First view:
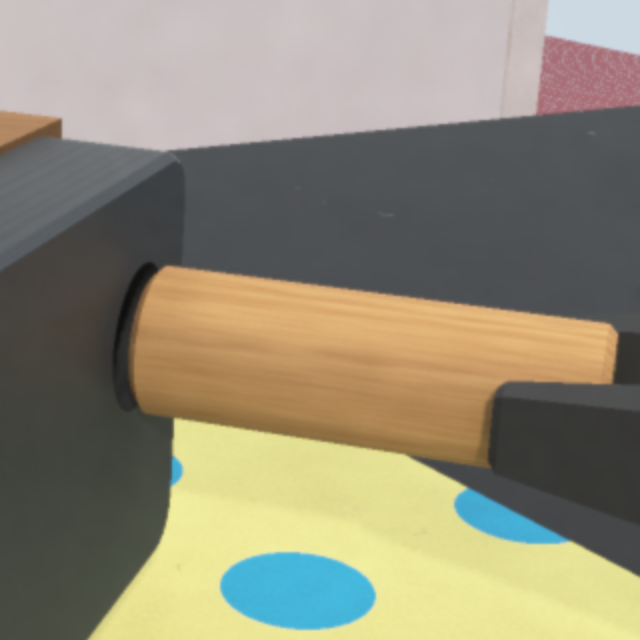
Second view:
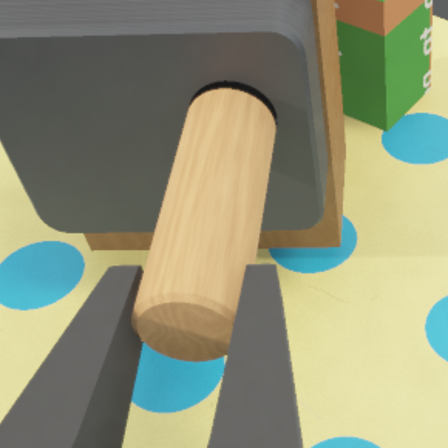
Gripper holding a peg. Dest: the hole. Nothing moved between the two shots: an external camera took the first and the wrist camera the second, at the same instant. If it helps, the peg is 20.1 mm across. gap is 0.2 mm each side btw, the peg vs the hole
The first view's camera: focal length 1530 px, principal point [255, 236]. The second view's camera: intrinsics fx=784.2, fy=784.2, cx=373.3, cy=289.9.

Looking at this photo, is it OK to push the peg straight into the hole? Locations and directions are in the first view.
Yes. It's lined up and straight, so guide it straight in.
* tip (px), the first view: [151, 338]
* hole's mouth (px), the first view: [139, 336]
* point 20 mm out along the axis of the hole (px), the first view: [282, 359]
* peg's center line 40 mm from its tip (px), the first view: [446, 381]
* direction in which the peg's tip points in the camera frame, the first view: [-0.96, -0.12, 0.25]
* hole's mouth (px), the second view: [233, 117]
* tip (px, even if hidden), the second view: [232, 122]
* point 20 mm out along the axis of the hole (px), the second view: [221, 176]
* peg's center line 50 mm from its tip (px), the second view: [196, 288]
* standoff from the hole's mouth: 1.7 mm
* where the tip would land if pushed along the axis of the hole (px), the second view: [233, 117]
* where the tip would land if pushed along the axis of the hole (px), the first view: [139, 336]
